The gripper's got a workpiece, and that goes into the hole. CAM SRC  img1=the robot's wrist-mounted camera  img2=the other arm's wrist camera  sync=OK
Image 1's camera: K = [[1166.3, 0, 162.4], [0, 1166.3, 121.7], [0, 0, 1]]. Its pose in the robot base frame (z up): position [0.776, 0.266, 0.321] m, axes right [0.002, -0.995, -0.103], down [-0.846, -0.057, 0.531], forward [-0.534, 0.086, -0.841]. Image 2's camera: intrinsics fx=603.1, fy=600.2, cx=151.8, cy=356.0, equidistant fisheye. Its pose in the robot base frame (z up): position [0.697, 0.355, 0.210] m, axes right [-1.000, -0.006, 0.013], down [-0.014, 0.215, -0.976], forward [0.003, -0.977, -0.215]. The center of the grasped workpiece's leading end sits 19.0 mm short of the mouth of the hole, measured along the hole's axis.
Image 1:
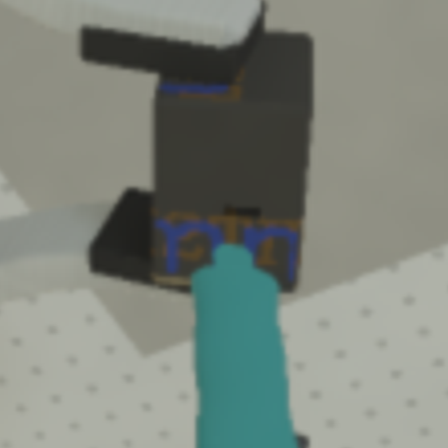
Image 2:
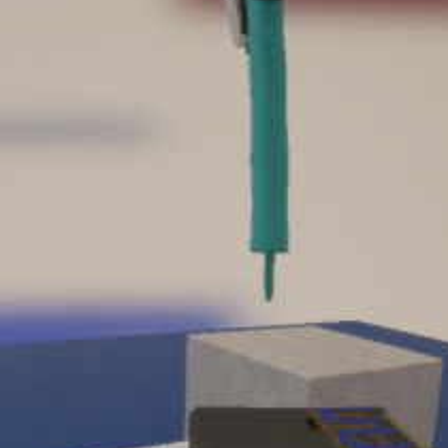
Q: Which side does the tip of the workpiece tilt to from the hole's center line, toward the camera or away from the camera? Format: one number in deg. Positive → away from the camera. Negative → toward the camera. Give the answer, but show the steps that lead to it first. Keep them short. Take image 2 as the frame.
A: Tip at (268, 301)
30 mm back along its center line: (268, 101)
If it were straight, that would be at (272, 95)
The difference has a component of 4.5 px away from the camera
At about 1.42 px/mm, that's 4.5 / 1.42 = 3.2 mm
Its back end leans asin(3.2 / 30) = 6° that way, so its tip points toward the camera
Answer: -6
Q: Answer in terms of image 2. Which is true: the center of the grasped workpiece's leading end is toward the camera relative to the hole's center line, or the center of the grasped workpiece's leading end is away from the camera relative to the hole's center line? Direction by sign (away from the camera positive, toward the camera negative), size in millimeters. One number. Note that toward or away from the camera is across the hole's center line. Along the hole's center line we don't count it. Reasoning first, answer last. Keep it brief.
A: Image 2: tip at (268, 301), hole at (312, 423)
Image 1: tip at (231, 247), hole at (241, 212)
Let g be the gap along the axis, d the offset away from image 2's camera, and s the offset to the right in image 2
s ≈ -7.9 mm
In image 2 it looks 17.1 mm out along the axis: 0.95 g + 0.32 d + 0.01 s = 17.1
In image 1 it looks -0.8 mm across the axis (right is positive): 0.98 d - 0.2 s = -0.8
Solving: g = 18.9 mm, d = -2.4 mm
Answer: -2.4
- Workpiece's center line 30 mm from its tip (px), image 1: (244, 418)
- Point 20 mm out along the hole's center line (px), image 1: (233, 300)
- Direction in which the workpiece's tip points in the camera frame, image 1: [0.00, -0.53, 0.85]
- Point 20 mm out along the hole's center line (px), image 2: (322, 295)
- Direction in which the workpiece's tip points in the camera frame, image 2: [-0.01, 0.99, 0.12]
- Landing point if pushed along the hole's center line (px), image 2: (261, 424)
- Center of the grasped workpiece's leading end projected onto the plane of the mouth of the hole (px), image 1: (239, 166)
